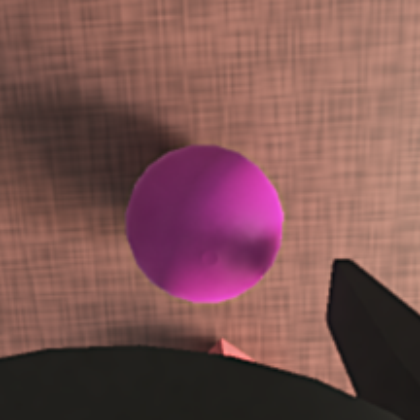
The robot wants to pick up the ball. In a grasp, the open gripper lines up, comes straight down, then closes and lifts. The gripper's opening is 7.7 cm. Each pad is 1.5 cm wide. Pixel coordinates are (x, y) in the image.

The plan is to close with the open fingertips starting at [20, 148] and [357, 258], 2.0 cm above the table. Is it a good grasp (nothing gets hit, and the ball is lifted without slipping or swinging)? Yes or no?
Yes
